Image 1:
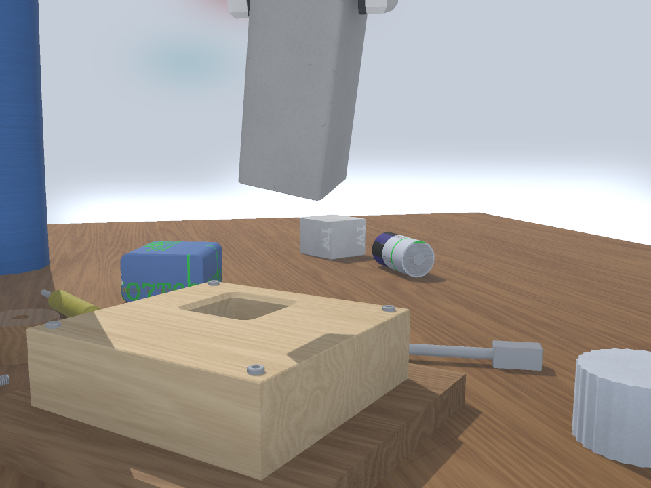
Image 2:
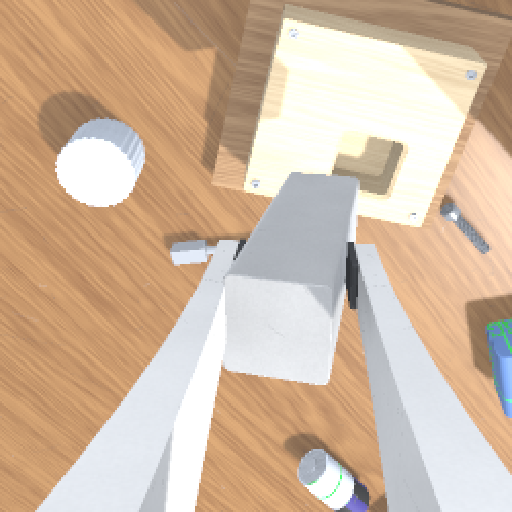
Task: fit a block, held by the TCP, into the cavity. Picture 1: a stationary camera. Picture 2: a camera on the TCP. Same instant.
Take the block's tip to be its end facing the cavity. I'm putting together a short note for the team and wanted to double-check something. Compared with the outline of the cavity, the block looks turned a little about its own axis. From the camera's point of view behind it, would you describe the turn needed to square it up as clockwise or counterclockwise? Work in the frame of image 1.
Clockwise

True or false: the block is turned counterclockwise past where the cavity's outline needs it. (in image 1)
True

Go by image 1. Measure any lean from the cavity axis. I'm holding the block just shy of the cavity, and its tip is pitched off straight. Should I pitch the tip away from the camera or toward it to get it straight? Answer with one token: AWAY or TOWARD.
TOWARD

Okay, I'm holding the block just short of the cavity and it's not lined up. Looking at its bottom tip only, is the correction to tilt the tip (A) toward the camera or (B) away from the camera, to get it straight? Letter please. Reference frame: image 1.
A

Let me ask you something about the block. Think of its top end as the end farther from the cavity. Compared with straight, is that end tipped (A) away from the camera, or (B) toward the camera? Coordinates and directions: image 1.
B

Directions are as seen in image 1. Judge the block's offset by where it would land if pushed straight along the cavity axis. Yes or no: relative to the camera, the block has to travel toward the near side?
No

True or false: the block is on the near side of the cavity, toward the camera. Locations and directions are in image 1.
True

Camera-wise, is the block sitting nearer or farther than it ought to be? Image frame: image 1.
nearer

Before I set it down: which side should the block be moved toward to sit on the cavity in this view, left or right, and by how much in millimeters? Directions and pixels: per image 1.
Left, 19 millimeters

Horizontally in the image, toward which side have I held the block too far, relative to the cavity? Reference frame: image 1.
The right.

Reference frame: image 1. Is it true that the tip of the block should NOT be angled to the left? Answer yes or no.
yes

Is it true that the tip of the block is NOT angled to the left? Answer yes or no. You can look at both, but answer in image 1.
no
